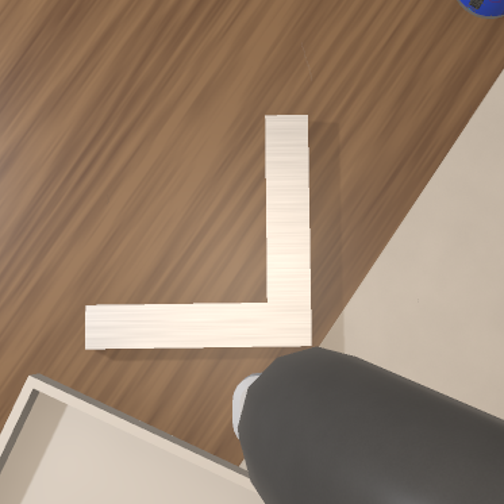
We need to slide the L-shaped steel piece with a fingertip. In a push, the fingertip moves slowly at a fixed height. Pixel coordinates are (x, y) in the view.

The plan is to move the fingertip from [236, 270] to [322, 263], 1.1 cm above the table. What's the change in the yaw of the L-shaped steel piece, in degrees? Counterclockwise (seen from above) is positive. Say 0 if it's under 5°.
0
